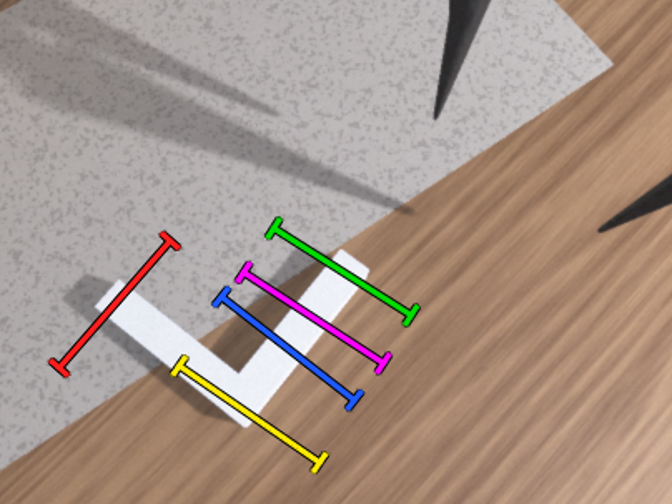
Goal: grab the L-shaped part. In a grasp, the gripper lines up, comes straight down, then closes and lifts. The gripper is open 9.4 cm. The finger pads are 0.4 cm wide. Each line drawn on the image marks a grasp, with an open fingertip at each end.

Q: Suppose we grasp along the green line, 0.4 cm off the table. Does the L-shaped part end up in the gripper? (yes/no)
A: yes
